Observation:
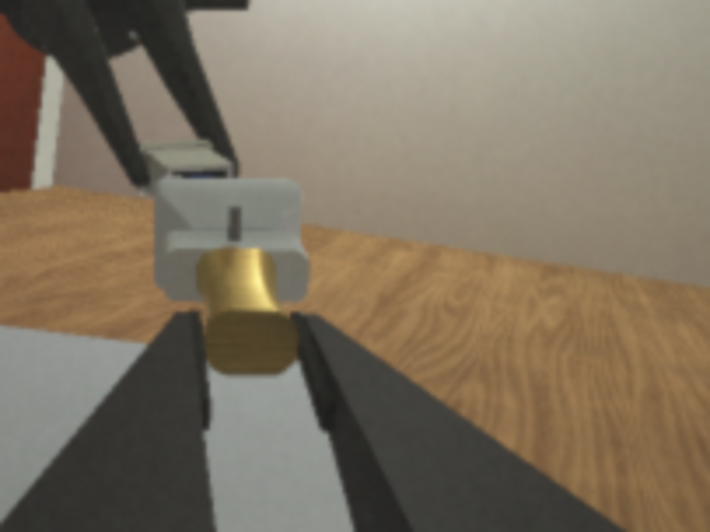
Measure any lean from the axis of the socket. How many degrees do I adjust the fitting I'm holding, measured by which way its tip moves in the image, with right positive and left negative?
-15°
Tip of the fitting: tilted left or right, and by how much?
Right by 15°
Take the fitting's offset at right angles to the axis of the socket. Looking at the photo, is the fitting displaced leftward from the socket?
No
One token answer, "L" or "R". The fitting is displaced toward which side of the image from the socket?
R
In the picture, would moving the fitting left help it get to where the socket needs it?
Yes
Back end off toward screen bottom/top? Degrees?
Toward screen bottom, 2°
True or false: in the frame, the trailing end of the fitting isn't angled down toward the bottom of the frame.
False
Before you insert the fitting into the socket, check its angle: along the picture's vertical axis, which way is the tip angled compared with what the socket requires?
Up
